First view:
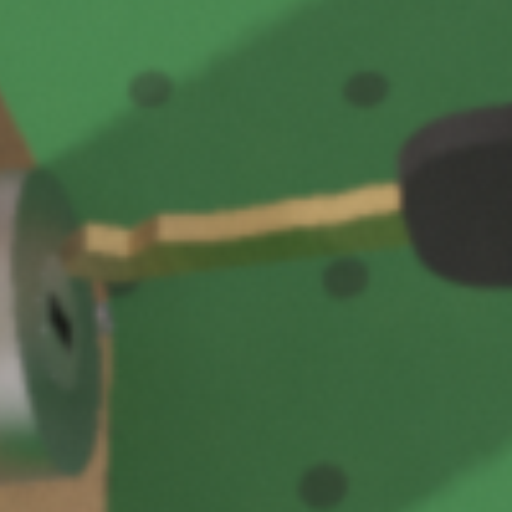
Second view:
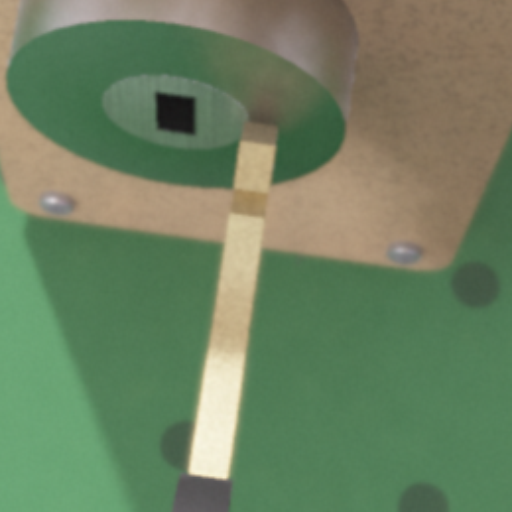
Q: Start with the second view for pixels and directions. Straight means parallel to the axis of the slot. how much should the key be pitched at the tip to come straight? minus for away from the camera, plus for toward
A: +3°
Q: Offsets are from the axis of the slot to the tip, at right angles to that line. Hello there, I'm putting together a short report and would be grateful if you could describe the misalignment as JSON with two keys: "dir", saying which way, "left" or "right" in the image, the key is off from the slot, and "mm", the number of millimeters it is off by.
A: {"dir": "right", "mm": 7}
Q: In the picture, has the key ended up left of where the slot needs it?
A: No
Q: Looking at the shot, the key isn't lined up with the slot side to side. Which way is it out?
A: Right
